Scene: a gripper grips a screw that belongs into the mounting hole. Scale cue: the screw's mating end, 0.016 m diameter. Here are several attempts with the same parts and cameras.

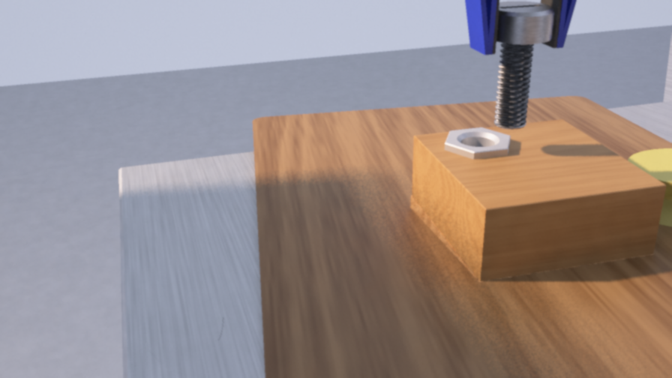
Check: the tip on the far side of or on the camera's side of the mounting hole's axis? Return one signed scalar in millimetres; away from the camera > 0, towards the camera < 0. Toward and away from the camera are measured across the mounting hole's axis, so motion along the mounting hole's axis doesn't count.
-3.9

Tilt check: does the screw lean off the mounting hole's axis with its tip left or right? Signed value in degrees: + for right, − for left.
0

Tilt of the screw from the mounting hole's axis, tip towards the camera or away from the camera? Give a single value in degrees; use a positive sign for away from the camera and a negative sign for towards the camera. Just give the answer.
0
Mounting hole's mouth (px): (478, 139)
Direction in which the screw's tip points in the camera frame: [0.01, 0.91, 0.42]

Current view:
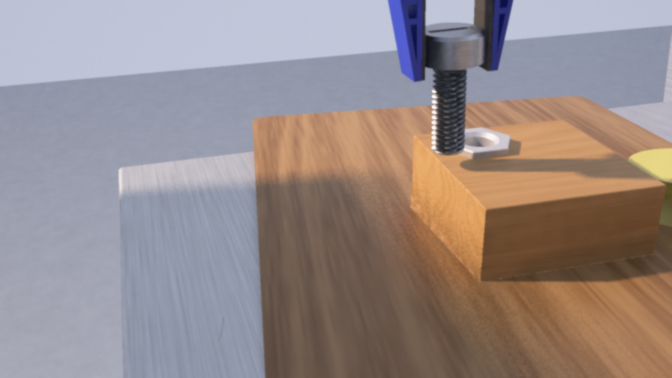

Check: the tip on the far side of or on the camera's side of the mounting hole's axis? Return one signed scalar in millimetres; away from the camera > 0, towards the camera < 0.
-26.8

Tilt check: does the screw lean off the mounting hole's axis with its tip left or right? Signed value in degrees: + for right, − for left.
+1

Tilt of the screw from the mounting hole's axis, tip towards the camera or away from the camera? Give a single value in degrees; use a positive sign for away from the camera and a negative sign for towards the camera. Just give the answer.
+1
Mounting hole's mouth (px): (478, 139)
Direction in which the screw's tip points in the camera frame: [0.05, 0.90, 0.44]

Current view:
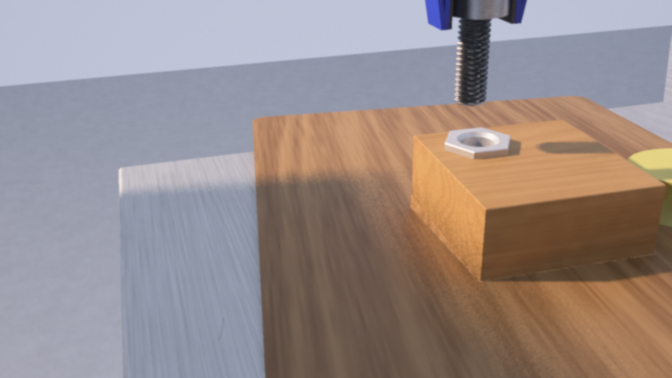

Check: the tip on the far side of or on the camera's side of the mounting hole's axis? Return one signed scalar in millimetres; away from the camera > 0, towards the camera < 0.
-4.3

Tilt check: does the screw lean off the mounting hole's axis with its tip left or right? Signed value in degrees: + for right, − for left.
0

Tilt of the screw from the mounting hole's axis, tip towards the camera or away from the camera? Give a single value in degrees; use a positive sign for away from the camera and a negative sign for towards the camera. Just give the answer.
0
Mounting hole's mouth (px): (478, 139)
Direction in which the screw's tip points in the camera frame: [0.02, 0.90, 0.43]

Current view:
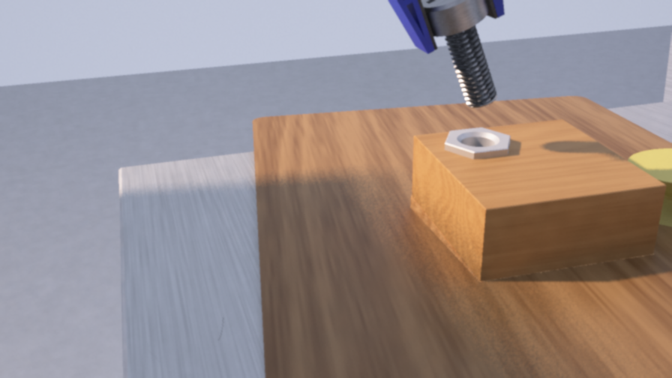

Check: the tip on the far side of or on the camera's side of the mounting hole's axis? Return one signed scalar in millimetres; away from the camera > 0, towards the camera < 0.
-1.8

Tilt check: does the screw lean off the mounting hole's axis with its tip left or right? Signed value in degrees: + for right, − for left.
+19

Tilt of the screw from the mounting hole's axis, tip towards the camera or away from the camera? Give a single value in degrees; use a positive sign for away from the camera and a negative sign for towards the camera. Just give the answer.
+10
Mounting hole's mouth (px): (478, 139)
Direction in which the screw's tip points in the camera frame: [0.37, 0.79, 0.49]

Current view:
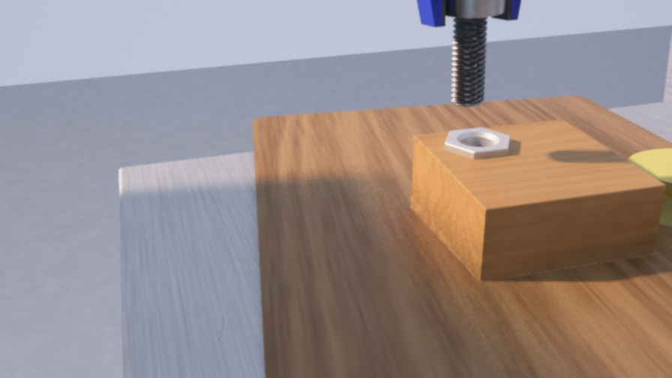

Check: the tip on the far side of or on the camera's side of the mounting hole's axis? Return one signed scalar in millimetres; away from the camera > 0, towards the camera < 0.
-15.6

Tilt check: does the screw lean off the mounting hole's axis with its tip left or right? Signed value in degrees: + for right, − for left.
+1

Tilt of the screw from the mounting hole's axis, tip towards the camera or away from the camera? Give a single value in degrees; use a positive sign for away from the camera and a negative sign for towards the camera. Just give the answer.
+1
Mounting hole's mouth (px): (478, 139)
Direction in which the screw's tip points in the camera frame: [0.05, 0.90, 0.44]

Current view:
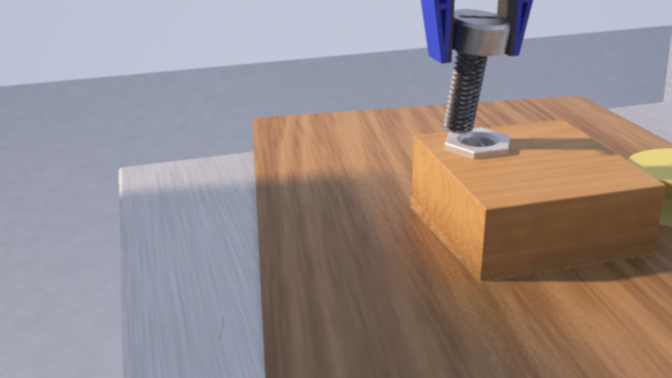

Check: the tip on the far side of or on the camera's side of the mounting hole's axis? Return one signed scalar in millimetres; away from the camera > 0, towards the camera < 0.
+1.2

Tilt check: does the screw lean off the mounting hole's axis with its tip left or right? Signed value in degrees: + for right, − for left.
-7

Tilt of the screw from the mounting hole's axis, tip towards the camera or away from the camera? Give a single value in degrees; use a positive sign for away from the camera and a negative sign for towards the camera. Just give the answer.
+2
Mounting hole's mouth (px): (478, 139)
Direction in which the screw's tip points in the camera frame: [-0.10, 0.87, 0.48]

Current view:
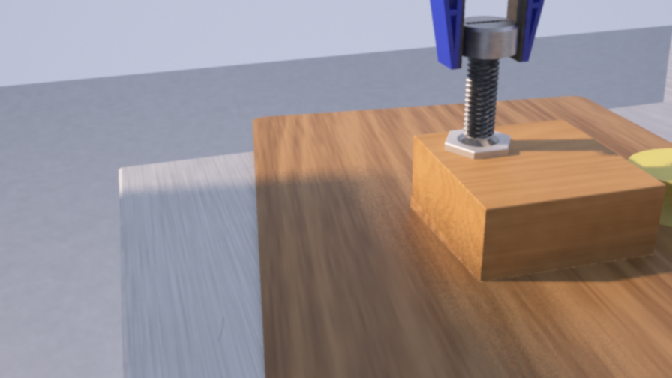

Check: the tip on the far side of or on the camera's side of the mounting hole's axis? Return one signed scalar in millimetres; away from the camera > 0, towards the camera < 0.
0.0

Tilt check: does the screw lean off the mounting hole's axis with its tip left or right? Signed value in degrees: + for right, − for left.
0

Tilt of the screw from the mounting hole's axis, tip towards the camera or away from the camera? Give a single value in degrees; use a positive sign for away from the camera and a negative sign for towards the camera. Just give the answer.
0
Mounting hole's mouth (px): (478, 139)
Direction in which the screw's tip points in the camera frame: [0.02, 0.90, 0.43]

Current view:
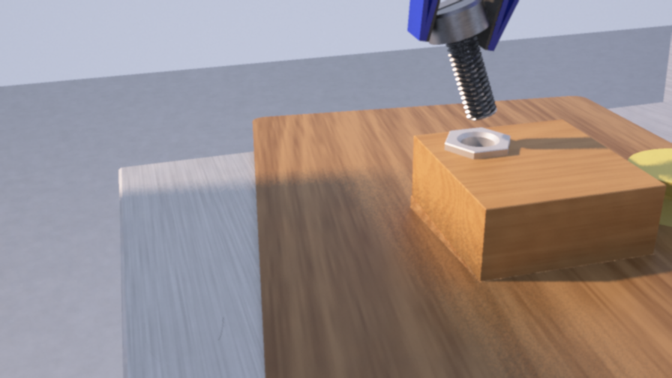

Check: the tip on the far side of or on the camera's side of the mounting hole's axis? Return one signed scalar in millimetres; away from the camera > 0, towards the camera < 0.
+2.4

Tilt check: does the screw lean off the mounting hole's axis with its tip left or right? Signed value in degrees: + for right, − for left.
+18
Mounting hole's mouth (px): (478, 139)
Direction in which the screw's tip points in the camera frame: [0.33, 0.86, 0.38]
